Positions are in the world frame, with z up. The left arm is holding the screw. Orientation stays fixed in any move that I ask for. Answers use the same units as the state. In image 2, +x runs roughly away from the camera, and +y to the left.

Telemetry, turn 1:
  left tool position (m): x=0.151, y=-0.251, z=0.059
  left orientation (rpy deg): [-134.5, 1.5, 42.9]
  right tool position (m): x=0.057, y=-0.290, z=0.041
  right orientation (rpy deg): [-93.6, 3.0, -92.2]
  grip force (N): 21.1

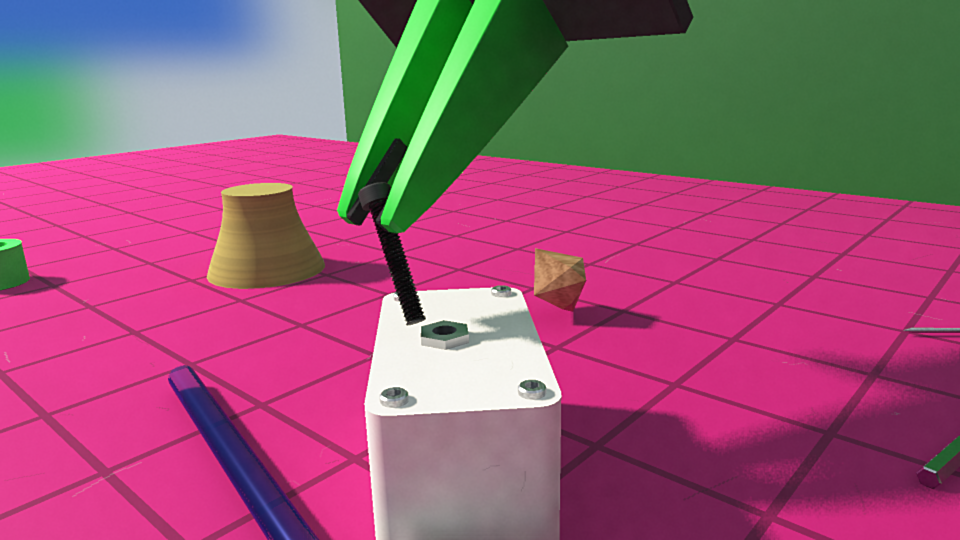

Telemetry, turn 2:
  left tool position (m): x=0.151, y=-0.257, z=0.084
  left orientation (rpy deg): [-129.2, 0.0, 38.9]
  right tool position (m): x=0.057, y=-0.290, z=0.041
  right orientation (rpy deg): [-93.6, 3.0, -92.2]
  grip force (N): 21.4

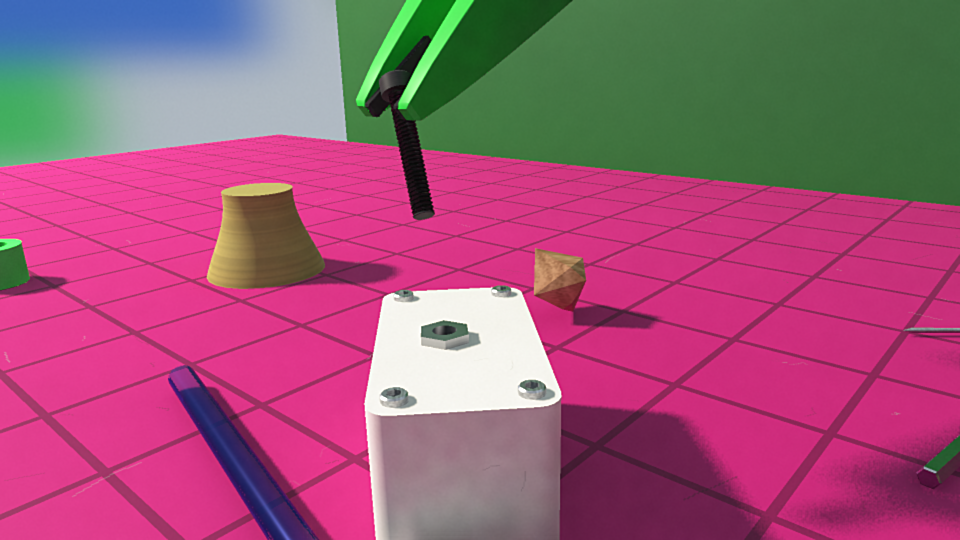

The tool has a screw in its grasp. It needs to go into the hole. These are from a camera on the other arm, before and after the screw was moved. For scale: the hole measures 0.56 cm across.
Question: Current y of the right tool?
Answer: -0.290

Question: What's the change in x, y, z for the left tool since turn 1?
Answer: x=0.000, y=-0.006, z=0.025

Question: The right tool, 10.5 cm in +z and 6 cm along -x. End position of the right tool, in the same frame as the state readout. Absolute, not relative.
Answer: x=-0.003, y=-0.290, z=0.146

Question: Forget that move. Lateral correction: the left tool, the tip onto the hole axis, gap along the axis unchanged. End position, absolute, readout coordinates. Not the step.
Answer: x=0.151, y=-0.260, z=0.084
